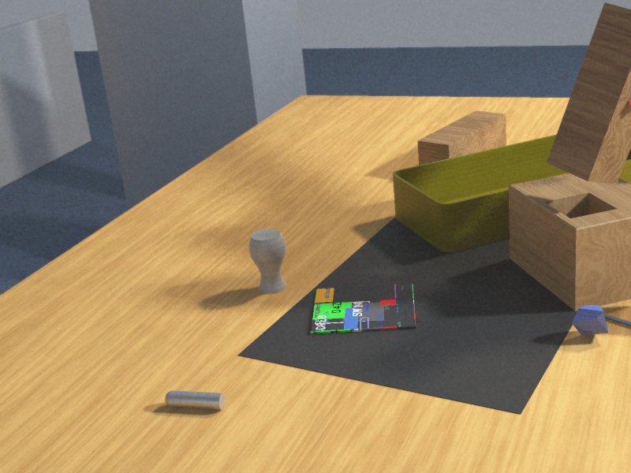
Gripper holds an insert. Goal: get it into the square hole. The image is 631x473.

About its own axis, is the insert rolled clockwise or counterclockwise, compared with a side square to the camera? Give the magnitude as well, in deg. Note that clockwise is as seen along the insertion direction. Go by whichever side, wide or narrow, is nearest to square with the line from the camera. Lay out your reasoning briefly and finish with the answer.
Across its bottom, its midline runs from (561, 164) to (602, 182)
Square to the camera, that would run from (556, 165) to (606, 182)
So it's rolled about 32° clockwise
Answer: clockwise, 32 degrees
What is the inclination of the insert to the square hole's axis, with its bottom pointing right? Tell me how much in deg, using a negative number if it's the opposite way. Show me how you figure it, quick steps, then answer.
Bottom at (581, 173)
50 mm back along its center line: (606, 106)
If it were straight, that would be at (582, 105)
The difference has a component of 24.7 px right
At about 1.5 px/mm, that's 24.7 / 1.5 = 16.5 mm
Its rear end leans asin(16.5 / 50) = 19° that way, so its bottom points left
Answer: -19
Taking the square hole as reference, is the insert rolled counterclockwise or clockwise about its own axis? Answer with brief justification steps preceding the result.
Across its bottom, its midline runs from (561, 164) to (602, 182)
Matched to the square hole, that would run from (568, 165) to (595, 181)
So it's rolled about 22° counterclockwise
Answer: counterclockwise
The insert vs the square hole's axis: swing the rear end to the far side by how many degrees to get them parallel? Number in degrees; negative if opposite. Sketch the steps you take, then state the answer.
If it were straight, the insert would be seen about 70° from end-on
It's seen about 82° from end-on
Its rear end leans 82 - 70 = 12° to the far side, so its bottom points to the near side
Answer: -12
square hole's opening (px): (580, 205)
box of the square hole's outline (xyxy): [544, 192, 617, 218]
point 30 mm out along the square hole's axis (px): (580, 166)
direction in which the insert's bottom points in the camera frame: [-0.27, 0.92, 0.29]
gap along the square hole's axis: 24.7 mm
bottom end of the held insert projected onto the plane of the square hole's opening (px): (581, 205)
